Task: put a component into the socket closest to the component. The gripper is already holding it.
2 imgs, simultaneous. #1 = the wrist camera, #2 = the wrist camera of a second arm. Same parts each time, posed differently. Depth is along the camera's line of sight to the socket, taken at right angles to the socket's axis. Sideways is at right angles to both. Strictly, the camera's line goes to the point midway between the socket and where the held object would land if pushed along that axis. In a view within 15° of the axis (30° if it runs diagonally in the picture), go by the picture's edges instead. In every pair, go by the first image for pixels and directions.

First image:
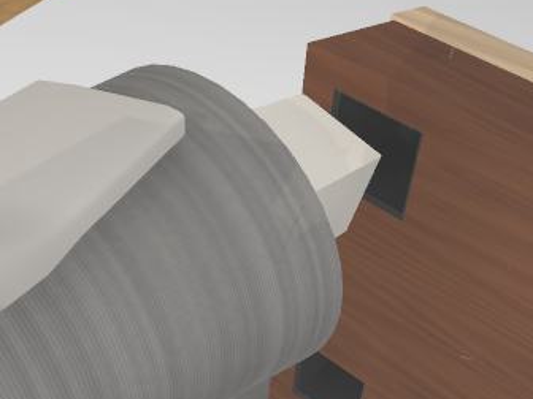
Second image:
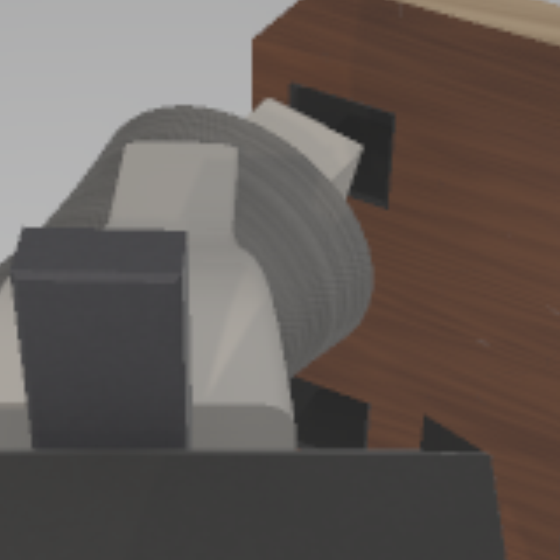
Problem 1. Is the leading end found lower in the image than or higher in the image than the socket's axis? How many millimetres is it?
Higher, 2 mm
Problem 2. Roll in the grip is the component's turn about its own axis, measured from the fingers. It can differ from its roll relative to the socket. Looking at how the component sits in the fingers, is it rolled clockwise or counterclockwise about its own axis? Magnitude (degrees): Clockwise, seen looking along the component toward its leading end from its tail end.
Clockwise, 12°
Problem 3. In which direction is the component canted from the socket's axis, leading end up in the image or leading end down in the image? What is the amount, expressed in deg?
Down, 1°

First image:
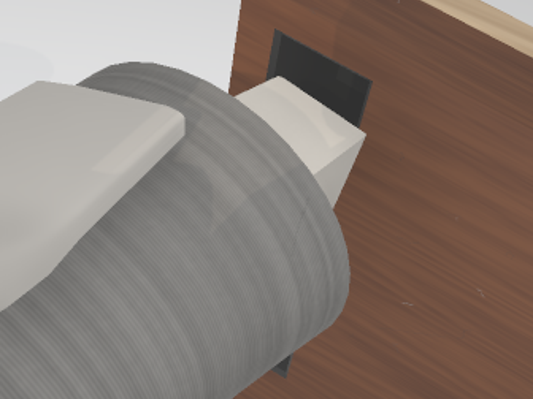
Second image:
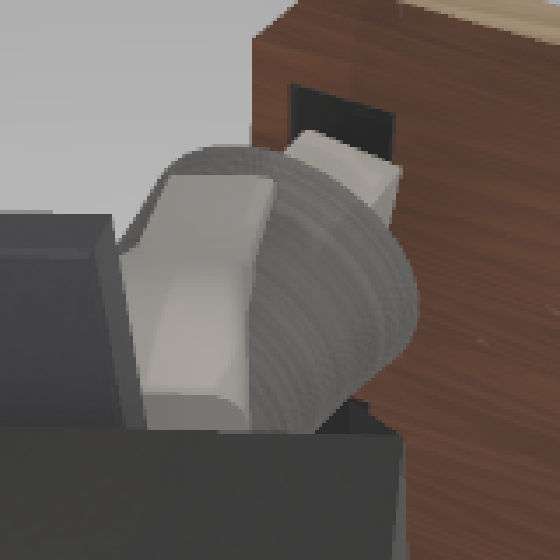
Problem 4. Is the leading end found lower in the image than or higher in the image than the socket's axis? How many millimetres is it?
Lower, 5 mm
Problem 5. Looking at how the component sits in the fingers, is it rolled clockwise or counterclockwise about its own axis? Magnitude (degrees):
Clockwise, 13°
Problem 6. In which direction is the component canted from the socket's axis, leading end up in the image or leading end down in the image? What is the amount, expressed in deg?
0°

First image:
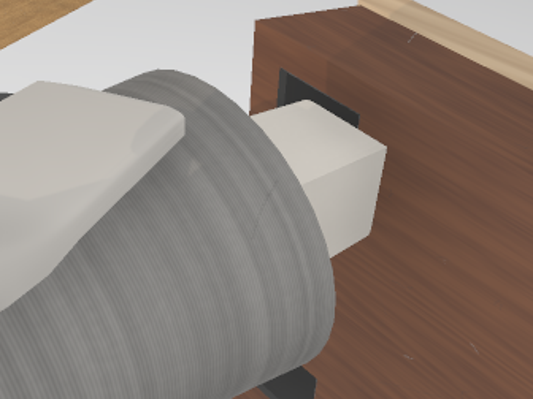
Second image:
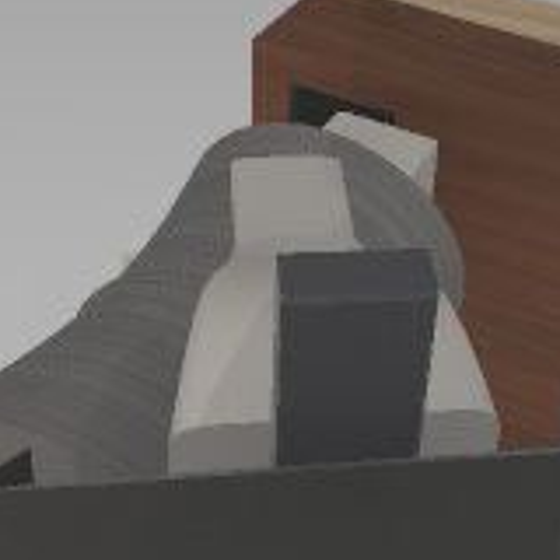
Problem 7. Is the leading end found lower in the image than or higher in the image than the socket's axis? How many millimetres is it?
Lower, 6 mm
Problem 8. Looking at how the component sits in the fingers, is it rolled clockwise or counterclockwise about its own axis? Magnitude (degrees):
0°
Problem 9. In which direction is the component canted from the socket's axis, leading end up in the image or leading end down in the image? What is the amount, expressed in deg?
0°
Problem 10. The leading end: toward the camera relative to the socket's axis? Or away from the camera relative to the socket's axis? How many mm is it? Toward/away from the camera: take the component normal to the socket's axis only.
Toward, 7 mm

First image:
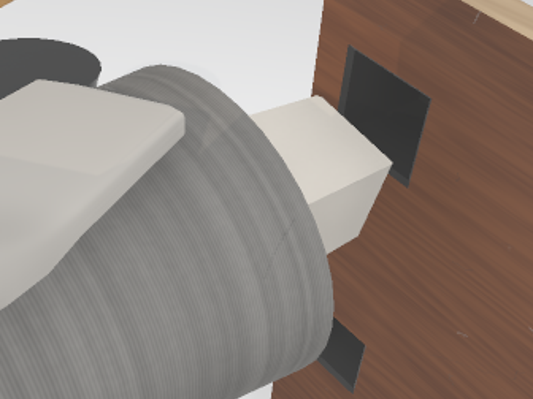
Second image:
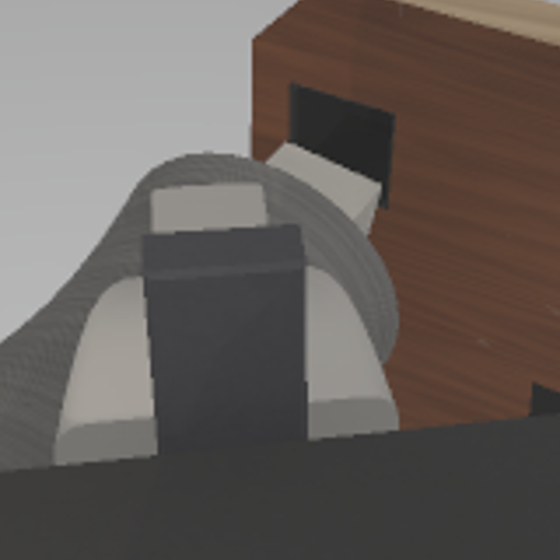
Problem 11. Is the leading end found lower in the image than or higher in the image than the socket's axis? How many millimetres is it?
Lower, 5 mm
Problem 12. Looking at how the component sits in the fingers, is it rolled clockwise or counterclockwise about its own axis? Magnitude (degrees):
Clockwise, 13°
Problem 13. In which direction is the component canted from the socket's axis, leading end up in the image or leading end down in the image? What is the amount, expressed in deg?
Down, 1°
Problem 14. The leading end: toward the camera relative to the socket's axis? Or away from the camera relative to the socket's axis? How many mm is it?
Away, 2 mm

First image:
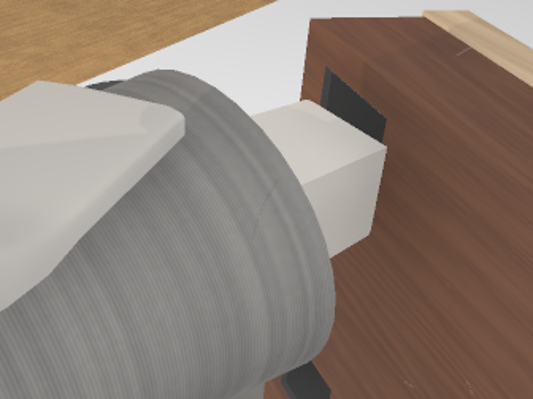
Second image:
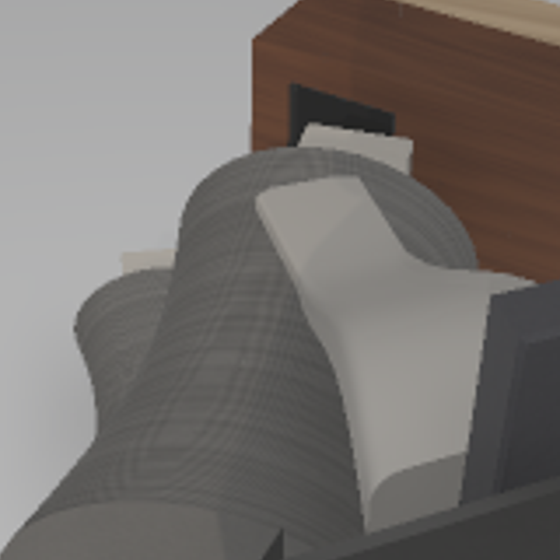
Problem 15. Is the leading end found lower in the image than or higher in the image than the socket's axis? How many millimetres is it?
Lower, 4 mm
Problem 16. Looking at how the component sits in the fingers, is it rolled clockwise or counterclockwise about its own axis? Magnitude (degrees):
0°
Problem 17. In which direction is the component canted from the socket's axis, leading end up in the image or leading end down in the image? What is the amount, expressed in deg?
Up, 9°
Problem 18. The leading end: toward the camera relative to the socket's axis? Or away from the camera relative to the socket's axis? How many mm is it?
Toward, 3 mm
